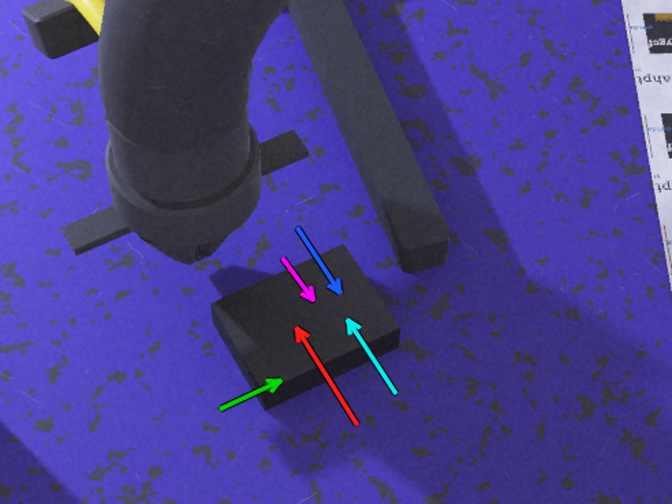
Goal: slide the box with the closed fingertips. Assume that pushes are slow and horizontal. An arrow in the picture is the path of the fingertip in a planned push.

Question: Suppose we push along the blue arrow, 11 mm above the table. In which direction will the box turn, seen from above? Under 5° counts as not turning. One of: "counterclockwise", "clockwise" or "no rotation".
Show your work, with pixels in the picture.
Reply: The push goes from (298, 228) to (339, 291).
In the picture, it goes mostly down.
The center of mass is at (305, 325).
The push's line passes right of the center of mass.
Pushing down, right of the center of mass, turns it clockwise.
Answer: clockwise
